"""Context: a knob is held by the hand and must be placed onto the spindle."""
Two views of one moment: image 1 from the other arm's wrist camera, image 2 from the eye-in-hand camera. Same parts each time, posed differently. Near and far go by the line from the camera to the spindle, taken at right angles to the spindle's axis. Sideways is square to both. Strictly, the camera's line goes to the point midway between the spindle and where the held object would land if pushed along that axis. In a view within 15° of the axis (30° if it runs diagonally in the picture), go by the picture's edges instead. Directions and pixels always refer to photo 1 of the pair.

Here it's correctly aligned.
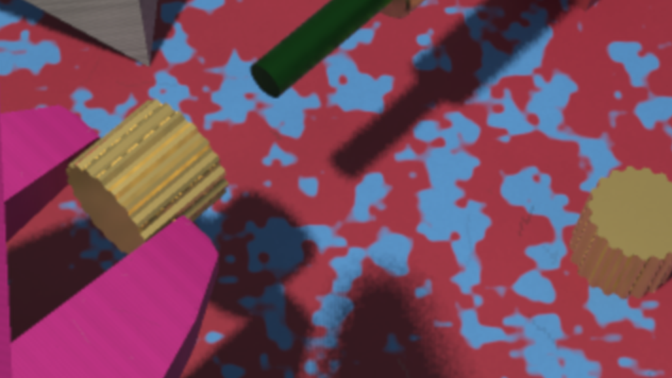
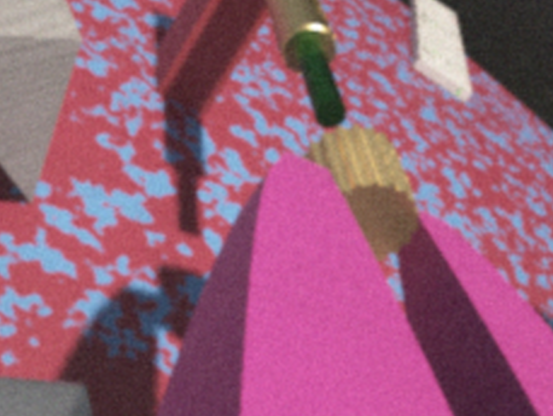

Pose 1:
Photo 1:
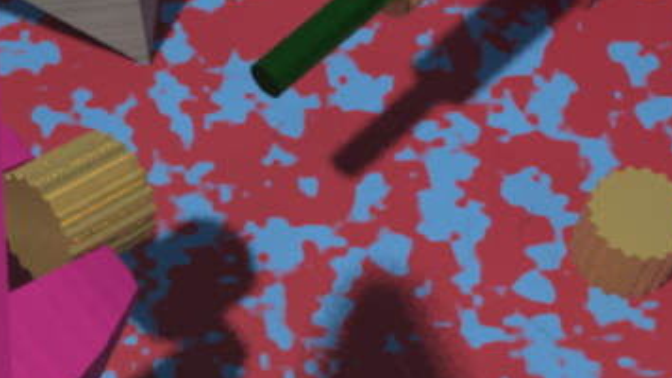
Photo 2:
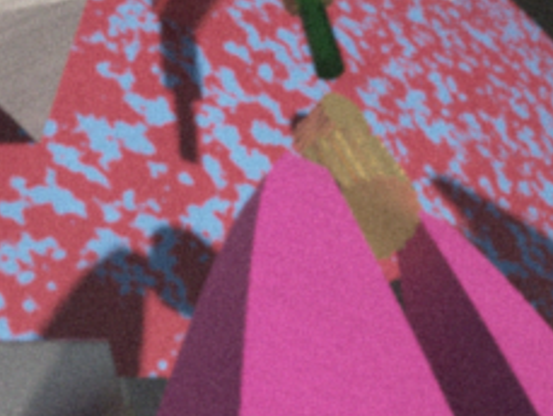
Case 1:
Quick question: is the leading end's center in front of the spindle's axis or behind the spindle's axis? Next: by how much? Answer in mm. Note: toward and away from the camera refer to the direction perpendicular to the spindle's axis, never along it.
2.5 mm behind
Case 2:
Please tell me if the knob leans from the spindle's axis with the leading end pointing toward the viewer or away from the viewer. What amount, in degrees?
14° away

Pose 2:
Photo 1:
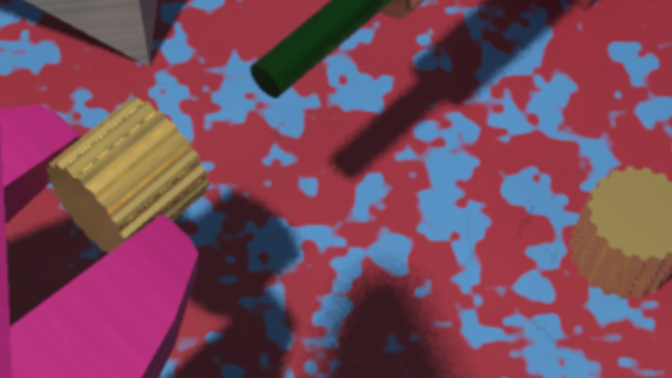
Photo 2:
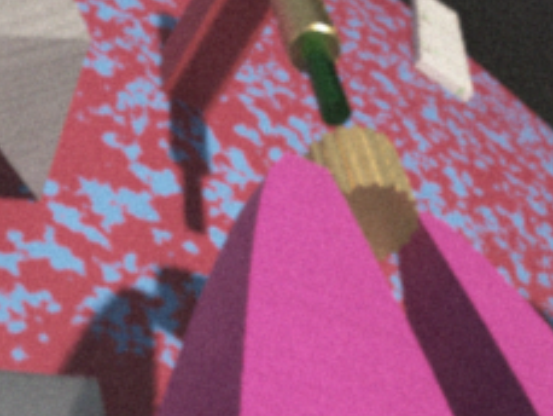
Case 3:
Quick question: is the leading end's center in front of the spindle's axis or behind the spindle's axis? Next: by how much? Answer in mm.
0.5 mm behind
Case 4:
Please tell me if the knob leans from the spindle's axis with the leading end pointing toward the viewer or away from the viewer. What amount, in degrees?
0°

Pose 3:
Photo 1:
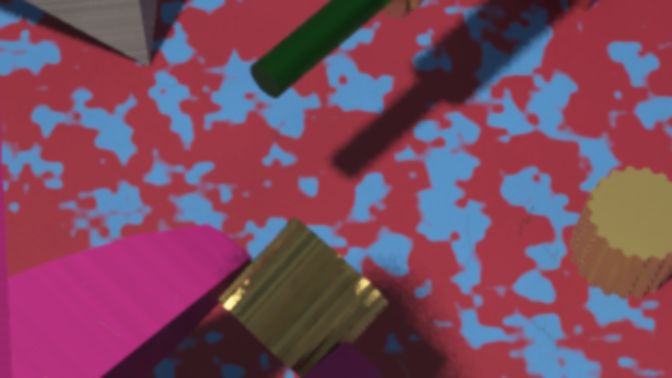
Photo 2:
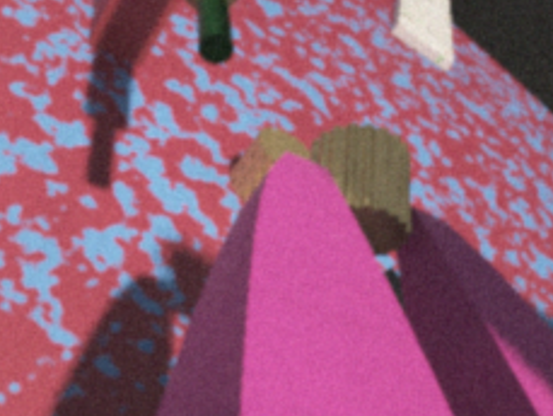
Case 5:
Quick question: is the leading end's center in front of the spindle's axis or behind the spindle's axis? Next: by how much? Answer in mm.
9.6 mm in front
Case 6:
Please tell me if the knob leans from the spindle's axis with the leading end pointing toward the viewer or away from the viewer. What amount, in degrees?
19° toward

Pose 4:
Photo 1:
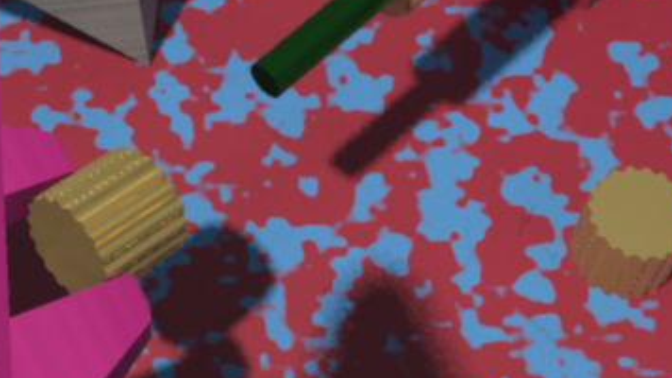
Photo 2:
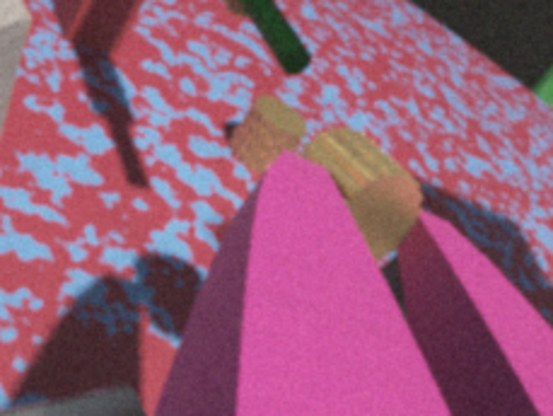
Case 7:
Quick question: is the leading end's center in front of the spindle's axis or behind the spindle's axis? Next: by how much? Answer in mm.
6.1 mm behind
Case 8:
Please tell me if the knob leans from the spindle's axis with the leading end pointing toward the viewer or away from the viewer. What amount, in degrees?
12° away

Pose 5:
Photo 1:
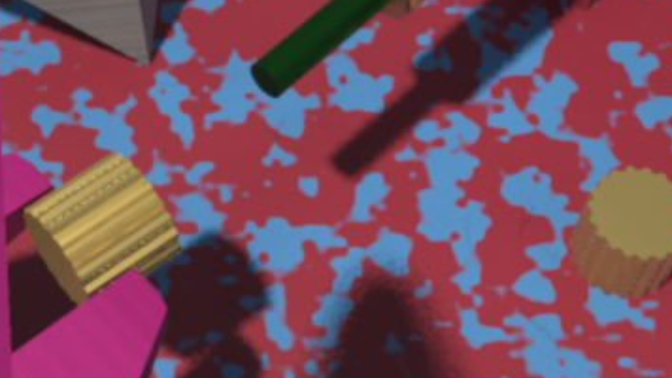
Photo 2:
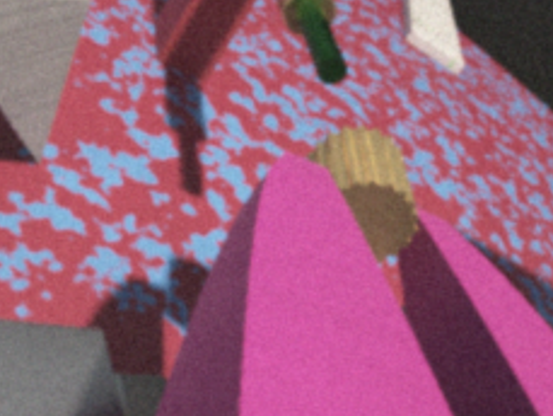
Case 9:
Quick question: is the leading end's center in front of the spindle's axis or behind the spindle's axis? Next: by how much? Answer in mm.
3.5 mm behind
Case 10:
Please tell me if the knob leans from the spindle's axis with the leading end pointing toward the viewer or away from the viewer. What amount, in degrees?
3° toward
